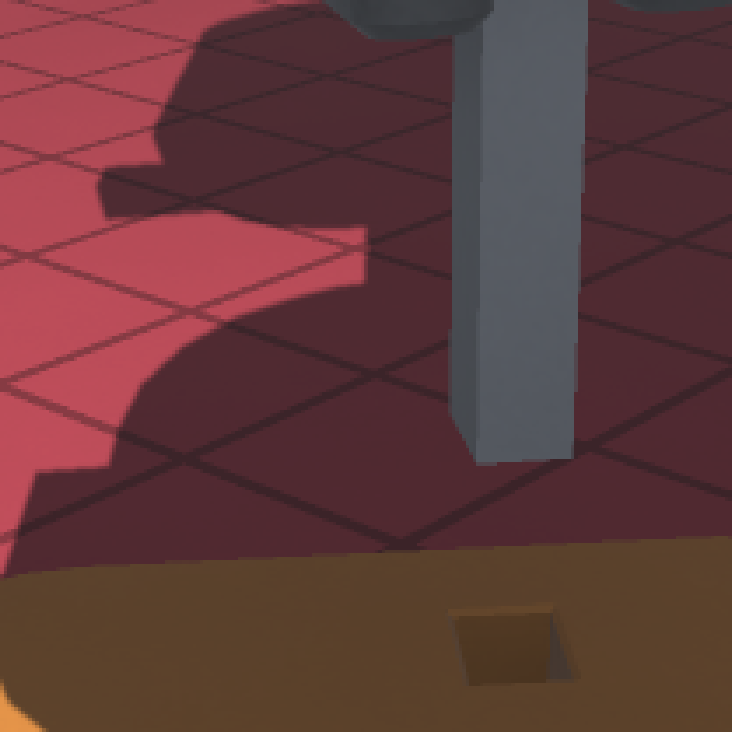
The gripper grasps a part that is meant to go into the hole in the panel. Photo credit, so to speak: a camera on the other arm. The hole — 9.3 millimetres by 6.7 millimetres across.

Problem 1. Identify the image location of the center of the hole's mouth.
[511, 643]

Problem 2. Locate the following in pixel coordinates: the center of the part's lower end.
[510, 435]

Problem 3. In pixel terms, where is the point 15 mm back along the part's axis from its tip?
[514, 206]

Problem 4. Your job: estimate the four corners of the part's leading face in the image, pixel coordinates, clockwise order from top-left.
[450, 413], [541, 407], [572, 457], [476, 464]

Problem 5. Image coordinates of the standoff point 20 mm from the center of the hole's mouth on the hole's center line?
[519, 358]

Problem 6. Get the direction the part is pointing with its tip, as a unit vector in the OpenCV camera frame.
[0.00, 0.89, 0.45]

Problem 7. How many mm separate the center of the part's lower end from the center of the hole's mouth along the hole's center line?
13.0 mm

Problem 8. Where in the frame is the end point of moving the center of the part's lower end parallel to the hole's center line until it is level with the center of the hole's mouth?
[505, 613]

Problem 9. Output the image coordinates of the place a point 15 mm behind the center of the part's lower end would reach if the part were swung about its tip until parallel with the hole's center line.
[515, 209]

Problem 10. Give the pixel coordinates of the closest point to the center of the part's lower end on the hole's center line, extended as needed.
[516, 462]

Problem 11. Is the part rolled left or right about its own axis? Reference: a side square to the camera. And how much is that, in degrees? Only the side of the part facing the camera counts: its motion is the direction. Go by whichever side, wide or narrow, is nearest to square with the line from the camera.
right, 13 deg

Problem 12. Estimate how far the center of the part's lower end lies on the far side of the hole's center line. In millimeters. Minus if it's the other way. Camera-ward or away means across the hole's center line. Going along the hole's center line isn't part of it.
4.1

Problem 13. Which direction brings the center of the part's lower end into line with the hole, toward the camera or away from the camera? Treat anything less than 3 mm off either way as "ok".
toward

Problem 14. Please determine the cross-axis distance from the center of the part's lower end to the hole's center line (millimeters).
4.1 mm
